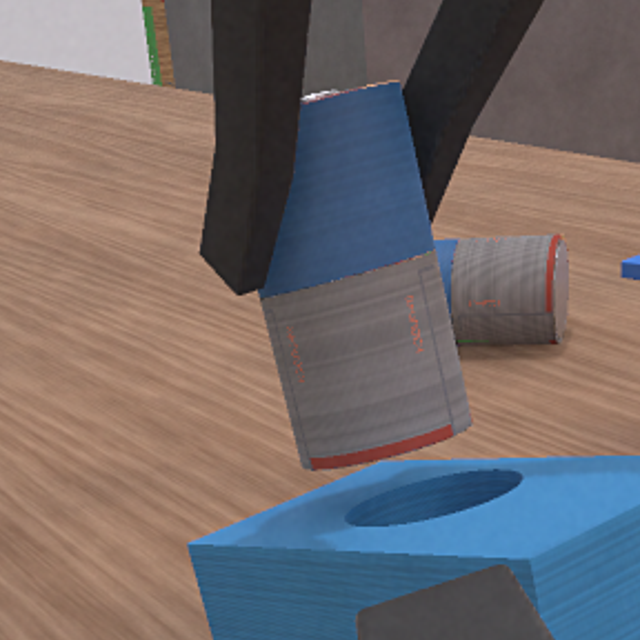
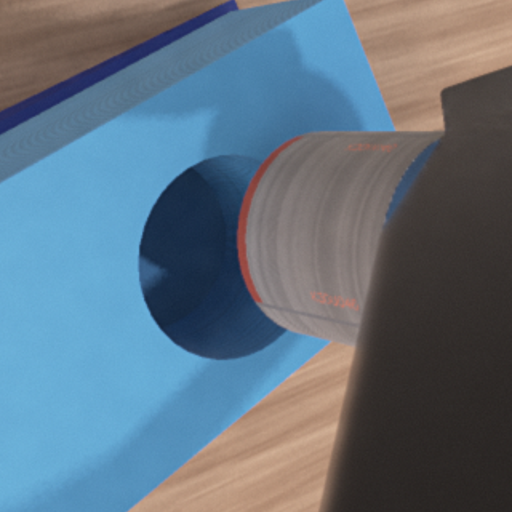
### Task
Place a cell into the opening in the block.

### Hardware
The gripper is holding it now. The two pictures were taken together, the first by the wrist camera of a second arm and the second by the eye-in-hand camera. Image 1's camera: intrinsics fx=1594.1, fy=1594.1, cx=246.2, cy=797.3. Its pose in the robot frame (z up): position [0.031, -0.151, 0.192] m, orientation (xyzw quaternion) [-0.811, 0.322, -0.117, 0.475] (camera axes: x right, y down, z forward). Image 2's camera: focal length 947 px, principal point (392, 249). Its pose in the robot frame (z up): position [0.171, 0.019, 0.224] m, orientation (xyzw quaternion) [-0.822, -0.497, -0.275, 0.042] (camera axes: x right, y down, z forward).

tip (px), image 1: (386, 446)
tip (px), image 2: (321, 233)
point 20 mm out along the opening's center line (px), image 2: (306, 271)
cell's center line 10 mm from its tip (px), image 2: (362, 238)
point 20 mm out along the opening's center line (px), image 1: (409, 390)
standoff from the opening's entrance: 9.5 mm
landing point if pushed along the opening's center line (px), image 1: (397, 494)
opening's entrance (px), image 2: (234, 257)
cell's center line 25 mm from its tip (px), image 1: (355, 312)
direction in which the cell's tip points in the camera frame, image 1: [0.26, 0.91, 0.32]
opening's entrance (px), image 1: (432, 497)
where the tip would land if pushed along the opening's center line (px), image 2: (288, 229)

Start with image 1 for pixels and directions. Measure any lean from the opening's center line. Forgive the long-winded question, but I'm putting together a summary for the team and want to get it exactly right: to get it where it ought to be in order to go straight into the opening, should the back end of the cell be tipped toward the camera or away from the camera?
Toward

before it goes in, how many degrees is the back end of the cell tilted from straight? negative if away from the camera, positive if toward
-2°

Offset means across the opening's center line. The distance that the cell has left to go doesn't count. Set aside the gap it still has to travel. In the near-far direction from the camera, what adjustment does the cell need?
Move it nearer the camera.

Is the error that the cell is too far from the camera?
Yes
